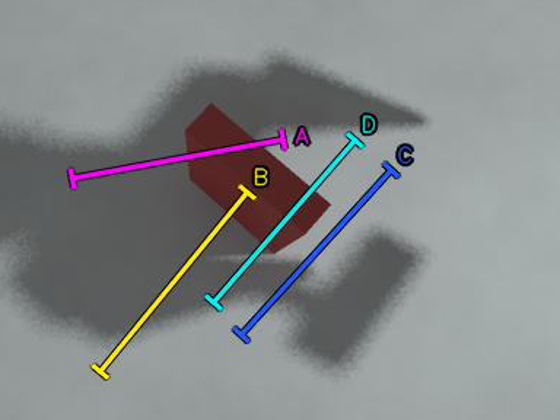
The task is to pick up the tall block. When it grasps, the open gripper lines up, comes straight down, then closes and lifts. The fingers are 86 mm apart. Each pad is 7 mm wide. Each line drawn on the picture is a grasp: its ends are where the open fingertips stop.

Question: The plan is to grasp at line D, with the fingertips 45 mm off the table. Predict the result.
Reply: It's held firmly, and lifts cleanly.
